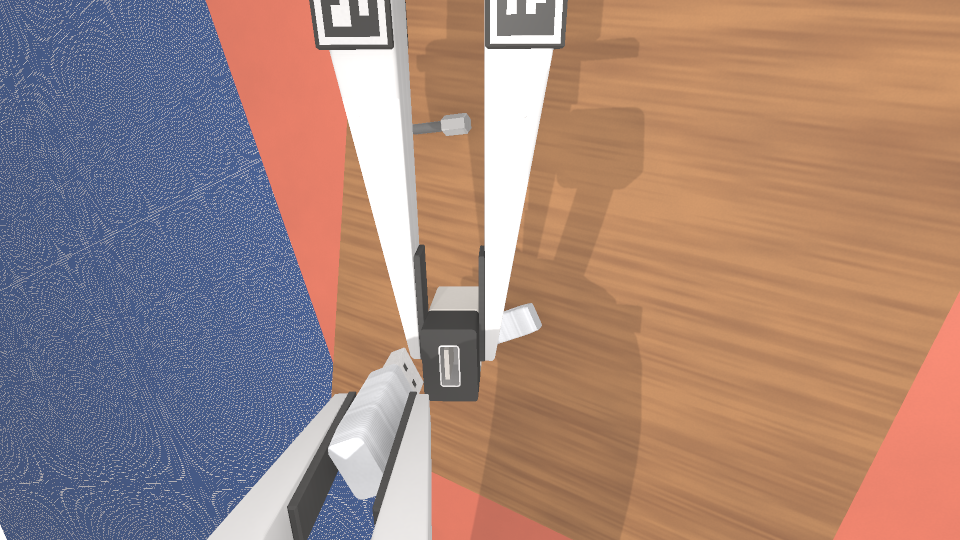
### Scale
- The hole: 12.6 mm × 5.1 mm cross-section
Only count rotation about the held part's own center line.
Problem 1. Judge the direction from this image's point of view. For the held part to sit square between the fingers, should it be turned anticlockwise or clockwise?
Clockwise
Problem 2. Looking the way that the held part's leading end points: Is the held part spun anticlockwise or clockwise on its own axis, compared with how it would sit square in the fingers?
Anticlockwise
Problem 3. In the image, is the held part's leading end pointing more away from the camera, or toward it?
Away
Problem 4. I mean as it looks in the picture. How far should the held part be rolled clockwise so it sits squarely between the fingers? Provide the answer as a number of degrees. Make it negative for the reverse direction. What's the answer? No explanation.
+23
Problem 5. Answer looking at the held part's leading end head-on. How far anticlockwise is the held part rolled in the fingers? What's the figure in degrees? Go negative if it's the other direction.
-23
